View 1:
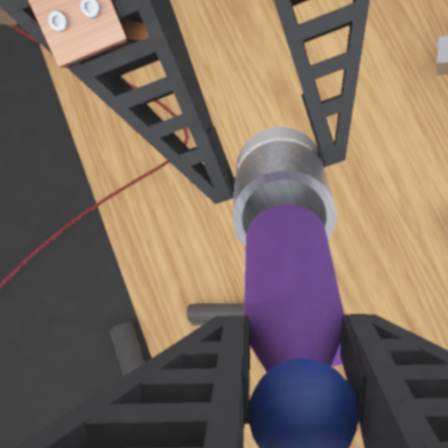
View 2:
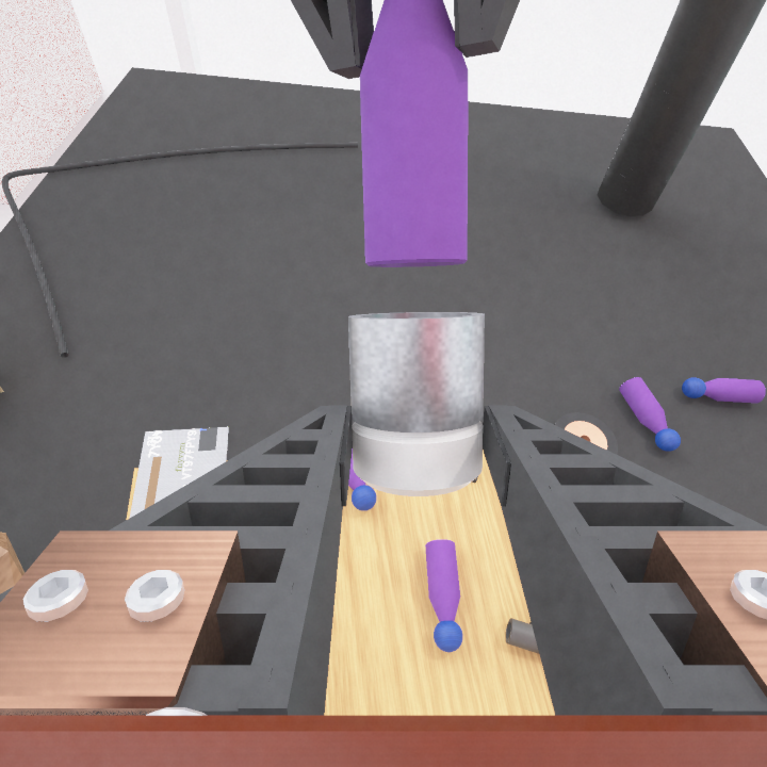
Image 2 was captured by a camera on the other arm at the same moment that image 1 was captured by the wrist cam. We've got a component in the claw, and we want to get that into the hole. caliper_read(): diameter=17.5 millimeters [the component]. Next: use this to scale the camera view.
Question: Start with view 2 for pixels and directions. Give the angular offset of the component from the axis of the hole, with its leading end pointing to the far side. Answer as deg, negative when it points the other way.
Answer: 0

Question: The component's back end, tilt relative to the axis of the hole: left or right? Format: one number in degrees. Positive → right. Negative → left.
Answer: 0

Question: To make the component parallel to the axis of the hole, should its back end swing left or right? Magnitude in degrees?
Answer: 0°

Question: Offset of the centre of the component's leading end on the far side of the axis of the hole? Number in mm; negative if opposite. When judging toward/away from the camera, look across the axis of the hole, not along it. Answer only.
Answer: 0

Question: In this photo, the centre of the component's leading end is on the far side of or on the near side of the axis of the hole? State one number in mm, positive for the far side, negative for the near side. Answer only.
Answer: 0

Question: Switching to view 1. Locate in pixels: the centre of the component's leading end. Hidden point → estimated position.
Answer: (286, 239)

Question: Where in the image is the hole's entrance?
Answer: (284, 219)

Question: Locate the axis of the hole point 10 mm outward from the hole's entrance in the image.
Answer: (286, 241)

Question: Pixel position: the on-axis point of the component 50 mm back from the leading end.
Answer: (303, 418)

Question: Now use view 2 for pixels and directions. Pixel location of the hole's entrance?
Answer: (415, 315)

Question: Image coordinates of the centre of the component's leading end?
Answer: (415, 264)

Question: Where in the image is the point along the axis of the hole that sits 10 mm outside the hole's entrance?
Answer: (415, 256)

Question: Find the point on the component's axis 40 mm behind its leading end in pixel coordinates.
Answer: (412, 5)

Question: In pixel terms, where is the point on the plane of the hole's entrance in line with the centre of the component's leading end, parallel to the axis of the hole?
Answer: (416, 314)

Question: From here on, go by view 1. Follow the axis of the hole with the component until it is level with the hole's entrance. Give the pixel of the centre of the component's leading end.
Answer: (284, 220)
